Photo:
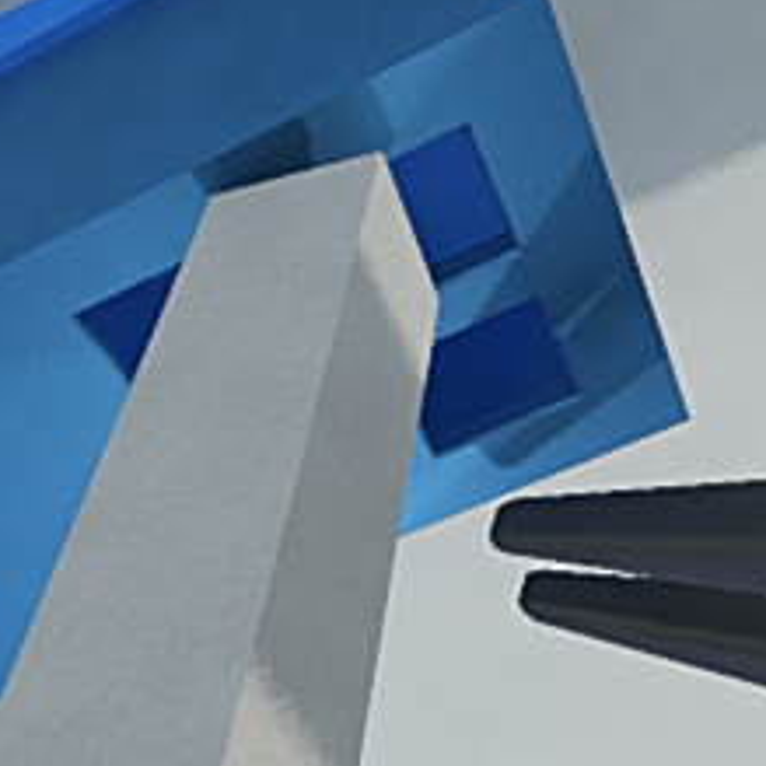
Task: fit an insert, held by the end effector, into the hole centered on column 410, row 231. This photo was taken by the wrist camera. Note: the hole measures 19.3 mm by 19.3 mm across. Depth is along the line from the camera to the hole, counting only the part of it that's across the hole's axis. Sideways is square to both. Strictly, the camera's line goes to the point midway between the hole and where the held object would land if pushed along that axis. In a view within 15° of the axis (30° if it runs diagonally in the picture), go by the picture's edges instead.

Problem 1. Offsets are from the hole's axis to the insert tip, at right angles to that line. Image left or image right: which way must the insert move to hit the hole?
Image right
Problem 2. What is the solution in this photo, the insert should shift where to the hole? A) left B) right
B
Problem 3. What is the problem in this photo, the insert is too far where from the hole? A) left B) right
A
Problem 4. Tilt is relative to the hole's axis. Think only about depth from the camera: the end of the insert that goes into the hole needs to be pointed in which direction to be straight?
Toward the camera
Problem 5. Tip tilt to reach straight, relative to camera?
11.0° toward the camera.
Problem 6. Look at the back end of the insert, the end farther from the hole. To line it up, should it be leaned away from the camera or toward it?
Away
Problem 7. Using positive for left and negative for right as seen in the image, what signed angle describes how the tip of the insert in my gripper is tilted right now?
-18.6°
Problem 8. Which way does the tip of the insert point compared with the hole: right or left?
Right
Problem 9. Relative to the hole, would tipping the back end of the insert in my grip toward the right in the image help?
Yes
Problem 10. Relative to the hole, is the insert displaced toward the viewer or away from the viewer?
Toward the viewer
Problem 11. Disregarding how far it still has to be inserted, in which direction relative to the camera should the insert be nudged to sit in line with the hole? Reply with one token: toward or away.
away
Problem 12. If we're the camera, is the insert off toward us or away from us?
toward us
